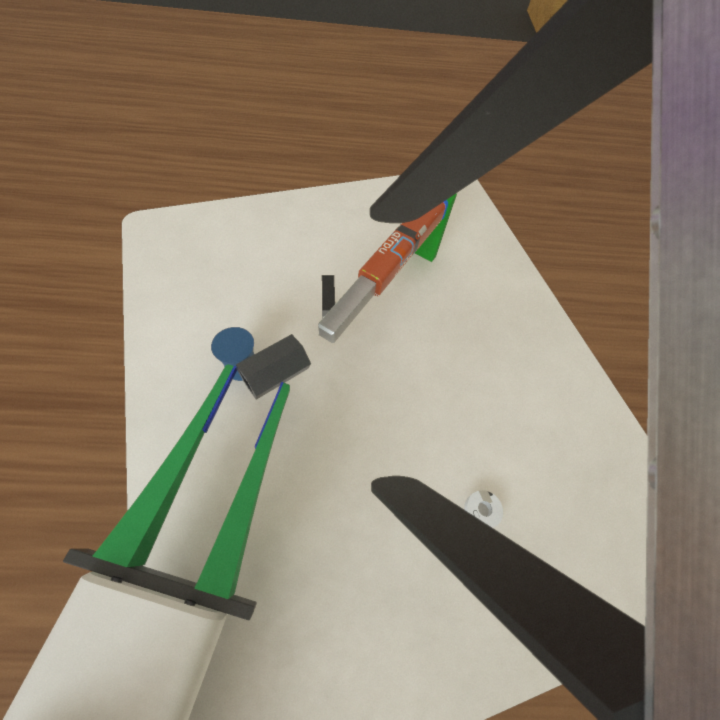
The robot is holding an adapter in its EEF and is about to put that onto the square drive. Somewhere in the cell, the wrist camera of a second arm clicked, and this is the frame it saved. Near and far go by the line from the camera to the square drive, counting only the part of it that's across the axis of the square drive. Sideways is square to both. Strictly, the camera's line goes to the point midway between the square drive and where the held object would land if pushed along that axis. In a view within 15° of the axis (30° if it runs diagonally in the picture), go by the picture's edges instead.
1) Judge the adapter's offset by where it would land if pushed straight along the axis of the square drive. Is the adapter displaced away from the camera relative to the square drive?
Yes

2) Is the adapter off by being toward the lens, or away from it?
Away from the lens, 11.8 mm.

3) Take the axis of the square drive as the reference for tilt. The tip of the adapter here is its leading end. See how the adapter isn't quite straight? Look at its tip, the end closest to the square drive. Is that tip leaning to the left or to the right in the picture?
Right

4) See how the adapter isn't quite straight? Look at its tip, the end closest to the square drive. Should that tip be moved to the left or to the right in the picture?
Left

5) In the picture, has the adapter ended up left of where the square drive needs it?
Yes

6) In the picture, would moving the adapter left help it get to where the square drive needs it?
No

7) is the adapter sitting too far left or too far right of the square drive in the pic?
too far left
